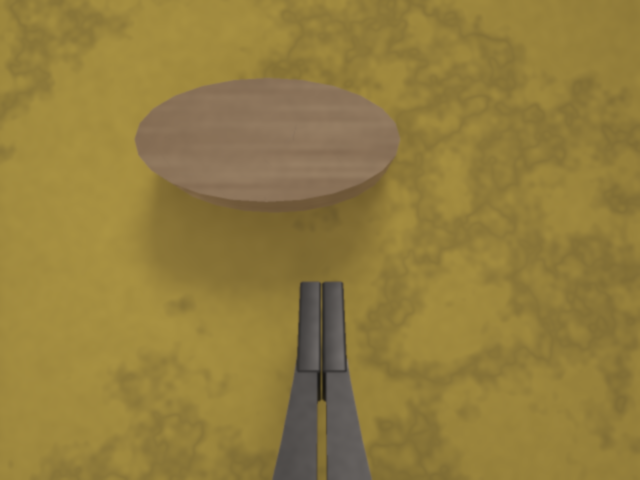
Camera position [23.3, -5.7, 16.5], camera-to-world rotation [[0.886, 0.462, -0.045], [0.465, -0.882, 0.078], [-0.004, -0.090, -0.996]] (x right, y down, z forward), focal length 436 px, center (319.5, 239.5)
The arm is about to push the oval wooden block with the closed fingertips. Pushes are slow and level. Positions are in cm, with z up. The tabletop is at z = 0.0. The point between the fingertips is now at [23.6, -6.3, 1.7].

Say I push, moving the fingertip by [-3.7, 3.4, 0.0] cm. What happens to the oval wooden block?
It slides along with almost no turn.

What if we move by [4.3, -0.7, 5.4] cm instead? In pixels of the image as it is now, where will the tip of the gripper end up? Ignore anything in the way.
[490, 438]

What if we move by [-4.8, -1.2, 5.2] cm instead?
[104, 256]

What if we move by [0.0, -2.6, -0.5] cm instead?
[286, 365]

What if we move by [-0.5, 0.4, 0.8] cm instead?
[312, 280]

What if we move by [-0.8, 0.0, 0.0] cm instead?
[299, 287]
